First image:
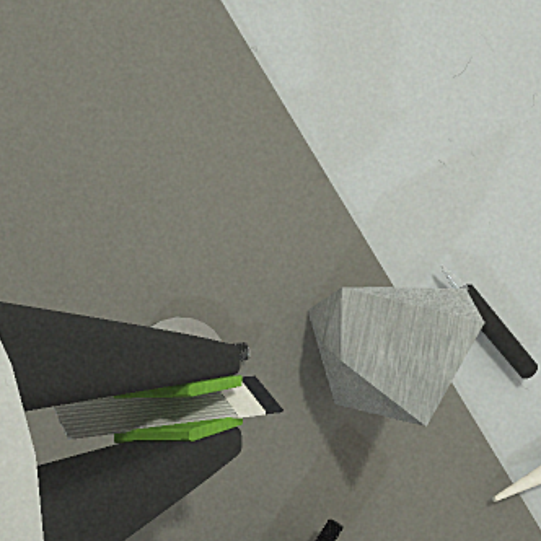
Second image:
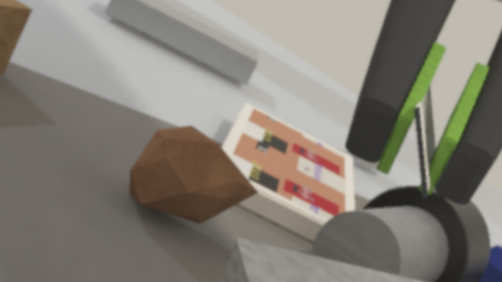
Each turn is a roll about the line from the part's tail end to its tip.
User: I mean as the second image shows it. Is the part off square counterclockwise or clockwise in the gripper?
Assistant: Counterclockwise

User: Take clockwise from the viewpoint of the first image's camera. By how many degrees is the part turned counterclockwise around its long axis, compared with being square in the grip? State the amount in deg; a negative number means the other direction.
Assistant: -30
